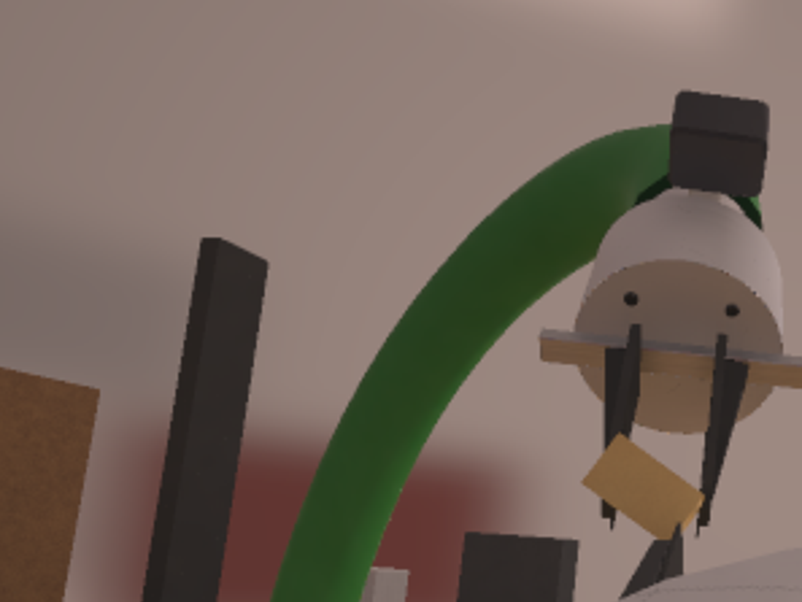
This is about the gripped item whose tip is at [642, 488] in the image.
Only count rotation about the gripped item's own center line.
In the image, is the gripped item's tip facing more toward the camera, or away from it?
toward
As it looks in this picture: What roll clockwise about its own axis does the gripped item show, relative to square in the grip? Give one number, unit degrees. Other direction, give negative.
31
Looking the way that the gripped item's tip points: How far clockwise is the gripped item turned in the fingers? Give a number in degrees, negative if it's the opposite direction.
-31
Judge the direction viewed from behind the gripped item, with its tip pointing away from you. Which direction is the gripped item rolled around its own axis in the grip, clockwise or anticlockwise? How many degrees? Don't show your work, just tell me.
31° anticlockwise
